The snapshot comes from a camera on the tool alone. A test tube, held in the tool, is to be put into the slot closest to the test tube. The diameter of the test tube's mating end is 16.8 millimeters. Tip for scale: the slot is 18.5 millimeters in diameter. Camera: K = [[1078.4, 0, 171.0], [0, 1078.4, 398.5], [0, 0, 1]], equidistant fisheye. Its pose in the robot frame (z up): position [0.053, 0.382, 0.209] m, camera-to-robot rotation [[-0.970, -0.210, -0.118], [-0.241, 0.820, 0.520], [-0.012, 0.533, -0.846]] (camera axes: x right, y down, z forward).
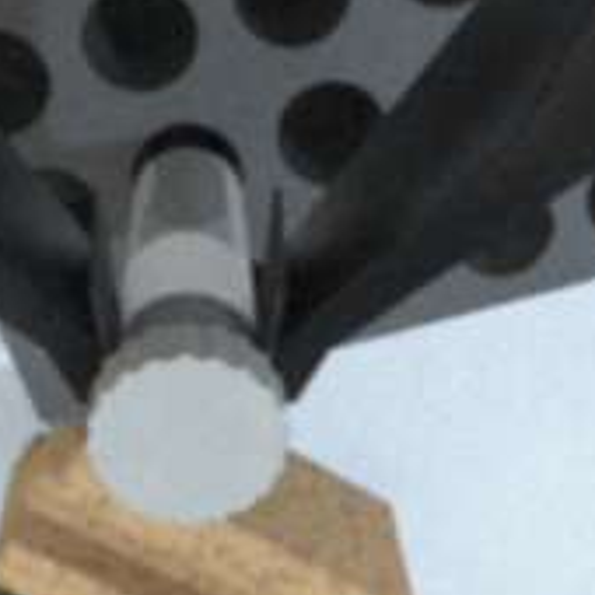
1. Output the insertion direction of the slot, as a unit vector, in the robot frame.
[0.00, 0.00, -1.00]
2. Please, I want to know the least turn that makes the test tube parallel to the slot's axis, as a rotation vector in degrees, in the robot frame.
[0, 0, 0]
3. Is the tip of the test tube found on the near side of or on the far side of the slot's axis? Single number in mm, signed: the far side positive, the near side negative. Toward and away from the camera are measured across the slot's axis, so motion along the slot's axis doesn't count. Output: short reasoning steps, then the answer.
Leading end at [187, 196], slot at [187, 176]
Gap along the axis ≈ 6.9 mm
Pushed straight in, it lands at [187, 181]
Its miss has a component of 4.9 px to the far side
Scale that way ≈ 5.67 px/mm
Offset = 4.9 / 5.67 = 0.9 mm
So: +0.9
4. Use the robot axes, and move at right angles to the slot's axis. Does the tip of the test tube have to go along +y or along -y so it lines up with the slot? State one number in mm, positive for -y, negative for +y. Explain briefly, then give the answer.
Move right ≈ 0.0 mm, along [-0.97, -0.25, 0.00]
Move to the far side ≈ -0.9 mm, along [-0.25, 0.97, 0.00]
y: 0.0 × -0.25 + -0.9 × 0.97 = -0.9 mm
So: +0.9
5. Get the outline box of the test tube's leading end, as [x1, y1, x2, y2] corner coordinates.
[140, 151, 234, 239]
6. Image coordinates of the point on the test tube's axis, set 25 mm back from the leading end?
[187, 262]
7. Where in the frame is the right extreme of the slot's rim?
[243, 176]
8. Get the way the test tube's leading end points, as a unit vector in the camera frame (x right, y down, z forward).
[0.01, -0.53, 0.85]
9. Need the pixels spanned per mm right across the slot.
6.1
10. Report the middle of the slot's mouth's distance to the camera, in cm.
17.8 cm
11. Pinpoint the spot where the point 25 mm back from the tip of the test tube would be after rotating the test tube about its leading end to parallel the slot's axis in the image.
[187, 262]
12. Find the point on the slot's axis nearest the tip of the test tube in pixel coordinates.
[187, 191]
